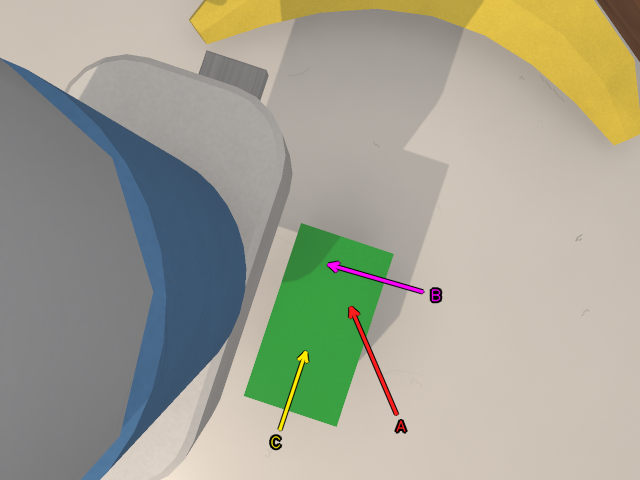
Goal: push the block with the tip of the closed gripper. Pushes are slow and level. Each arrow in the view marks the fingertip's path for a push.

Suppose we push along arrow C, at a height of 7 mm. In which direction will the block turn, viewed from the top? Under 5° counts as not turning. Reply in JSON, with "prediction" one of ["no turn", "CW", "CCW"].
{"prediction": "no turn"}

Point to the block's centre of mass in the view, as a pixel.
(318, 315)
